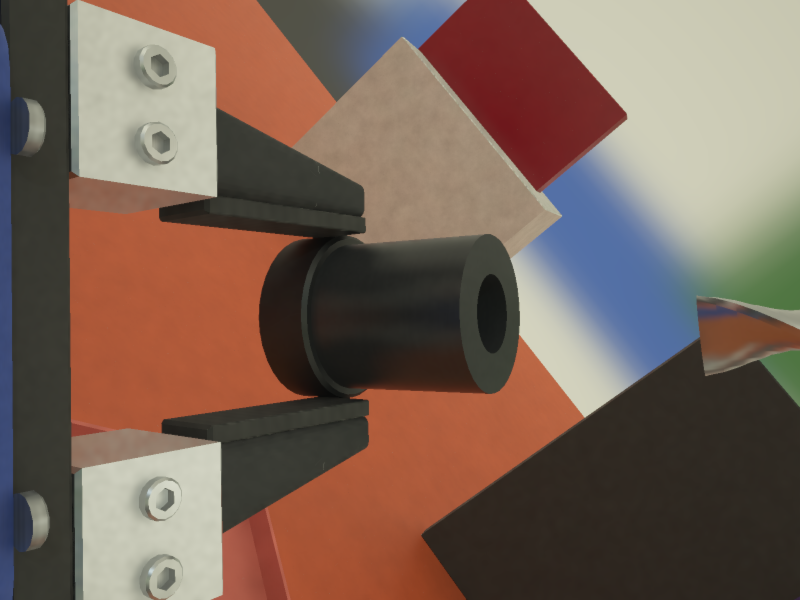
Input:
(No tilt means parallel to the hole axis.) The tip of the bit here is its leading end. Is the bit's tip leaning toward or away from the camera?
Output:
It's leaning toward the camera.
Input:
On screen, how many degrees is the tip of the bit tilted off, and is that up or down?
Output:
4°, down
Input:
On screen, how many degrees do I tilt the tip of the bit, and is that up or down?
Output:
4°, up
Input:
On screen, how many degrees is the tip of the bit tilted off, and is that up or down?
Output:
4°, down
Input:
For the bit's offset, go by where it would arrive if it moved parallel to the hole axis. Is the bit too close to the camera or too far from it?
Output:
Too far
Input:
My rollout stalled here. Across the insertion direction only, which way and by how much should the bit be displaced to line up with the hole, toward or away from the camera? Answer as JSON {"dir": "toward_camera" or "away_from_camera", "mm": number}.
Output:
{"dir": "toward_camera", "mm": 1}
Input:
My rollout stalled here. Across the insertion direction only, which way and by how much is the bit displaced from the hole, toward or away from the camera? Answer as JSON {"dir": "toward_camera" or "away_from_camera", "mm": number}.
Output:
{"dir": "away_from_camera", "mm": 1}
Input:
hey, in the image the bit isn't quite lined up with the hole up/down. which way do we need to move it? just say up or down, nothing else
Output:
up
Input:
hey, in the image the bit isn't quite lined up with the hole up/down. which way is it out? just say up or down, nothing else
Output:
down
